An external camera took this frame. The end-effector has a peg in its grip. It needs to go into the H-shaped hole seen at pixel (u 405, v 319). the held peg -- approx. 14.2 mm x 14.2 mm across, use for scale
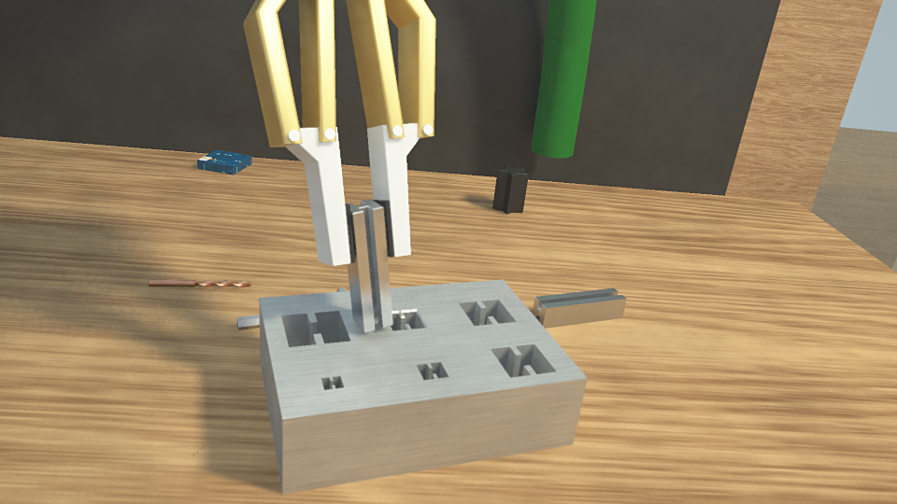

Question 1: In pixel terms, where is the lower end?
[372, 322]
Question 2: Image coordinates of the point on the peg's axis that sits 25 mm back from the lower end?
[368, 274]
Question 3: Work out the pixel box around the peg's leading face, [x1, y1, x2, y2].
[354, 313, 391, 333]
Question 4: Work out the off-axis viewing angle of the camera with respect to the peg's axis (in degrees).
62 degrees
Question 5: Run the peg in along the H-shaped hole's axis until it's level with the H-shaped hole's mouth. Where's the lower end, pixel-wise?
[372, 327]
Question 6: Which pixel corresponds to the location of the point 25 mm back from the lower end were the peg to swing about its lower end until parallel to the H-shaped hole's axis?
[375, 275]
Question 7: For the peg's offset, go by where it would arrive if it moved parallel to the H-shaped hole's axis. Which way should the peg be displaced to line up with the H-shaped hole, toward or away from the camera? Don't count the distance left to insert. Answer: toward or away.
away
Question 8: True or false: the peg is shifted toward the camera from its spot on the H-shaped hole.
True
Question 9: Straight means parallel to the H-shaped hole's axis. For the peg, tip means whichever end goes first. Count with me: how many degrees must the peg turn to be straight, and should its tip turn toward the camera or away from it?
2 degrees, away from the camera.
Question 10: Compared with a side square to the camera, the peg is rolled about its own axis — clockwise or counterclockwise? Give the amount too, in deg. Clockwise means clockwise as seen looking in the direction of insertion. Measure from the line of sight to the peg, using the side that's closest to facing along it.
counterclockwise, 21 degrees
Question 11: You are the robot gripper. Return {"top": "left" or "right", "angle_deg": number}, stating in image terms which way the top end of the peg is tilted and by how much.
{"top": "left", "angle_deg": 8}
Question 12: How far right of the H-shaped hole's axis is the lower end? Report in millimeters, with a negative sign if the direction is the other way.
-15.0
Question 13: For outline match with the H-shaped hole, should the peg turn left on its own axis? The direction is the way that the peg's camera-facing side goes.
yes
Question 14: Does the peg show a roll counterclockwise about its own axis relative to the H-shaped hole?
yes
